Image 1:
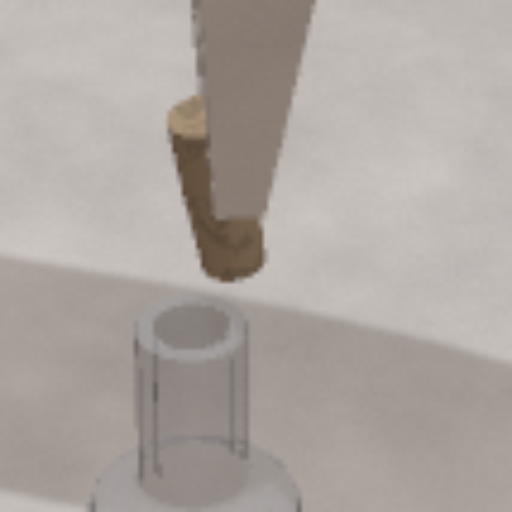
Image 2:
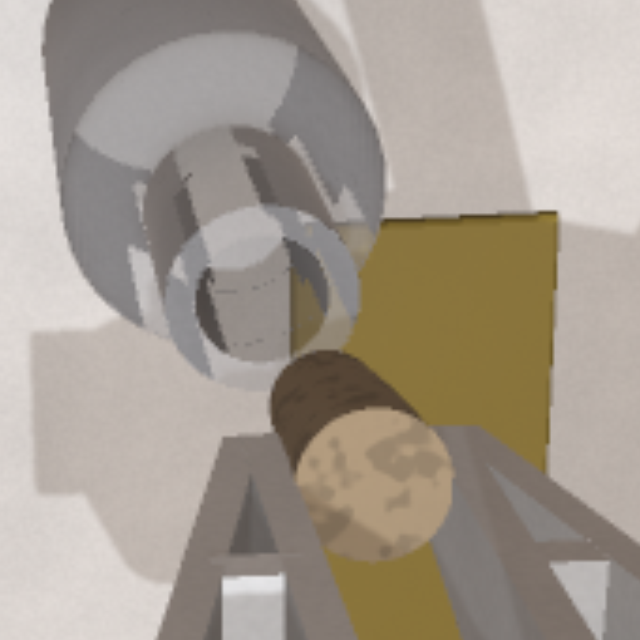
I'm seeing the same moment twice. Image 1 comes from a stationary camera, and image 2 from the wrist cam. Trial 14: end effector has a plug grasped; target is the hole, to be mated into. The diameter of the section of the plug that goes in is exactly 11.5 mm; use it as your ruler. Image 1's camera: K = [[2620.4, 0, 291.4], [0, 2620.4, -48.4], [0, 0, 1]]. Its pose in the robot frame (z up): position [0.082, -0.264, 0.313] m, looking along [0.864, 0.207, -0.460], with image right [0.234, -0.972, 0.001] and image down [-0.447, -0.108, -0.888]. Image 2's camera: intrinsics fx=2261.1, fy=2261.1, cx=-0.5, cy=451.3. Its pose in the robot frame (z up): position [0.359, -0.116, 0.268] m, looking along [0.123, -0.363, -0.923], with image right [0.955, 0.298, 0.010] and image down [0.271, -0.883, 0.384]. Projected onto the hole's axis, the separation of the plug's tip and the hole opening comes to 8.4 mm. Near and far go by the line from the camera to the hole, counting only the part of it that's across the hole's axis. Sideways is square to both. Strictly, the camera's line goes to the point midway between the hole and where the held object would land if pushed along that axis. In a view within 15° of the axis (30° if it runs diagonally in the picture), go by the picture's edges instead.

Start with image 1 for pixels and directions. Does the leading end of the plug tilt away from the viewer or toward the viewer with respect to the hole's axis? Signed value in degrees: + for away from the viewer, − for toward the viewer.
+1
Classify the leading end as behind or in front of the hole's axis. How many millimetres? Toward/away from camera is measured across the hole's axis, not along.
behind, 5 mm
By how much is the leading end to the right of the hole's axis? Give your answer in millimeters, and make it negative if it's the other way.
+7
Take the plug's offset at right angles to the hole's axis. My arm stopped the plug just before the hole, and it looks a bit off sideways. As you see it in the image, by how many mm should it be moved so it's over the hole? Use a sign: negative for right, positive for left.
+7 mm
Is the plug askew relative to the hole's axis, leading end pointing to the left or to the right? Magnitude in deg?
right, 8°
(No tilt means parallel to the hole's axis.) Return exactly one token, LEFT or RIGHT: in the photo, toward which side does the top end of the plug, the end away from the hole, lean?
LEFT
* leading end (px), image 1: [233, 262]
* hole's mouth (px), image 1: [191, 326]
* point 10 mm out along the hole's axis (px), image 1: [190, 273]
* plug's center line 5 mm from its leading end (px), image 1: [228, 236]
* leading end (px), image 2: [325, 404]
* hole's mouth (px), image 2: [262, 299]
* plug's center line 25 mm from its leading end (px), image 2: [369, 477]
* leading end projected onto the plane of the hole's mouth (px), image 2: [312, 371]
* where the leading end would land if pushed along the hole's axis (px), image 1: [234, 307]
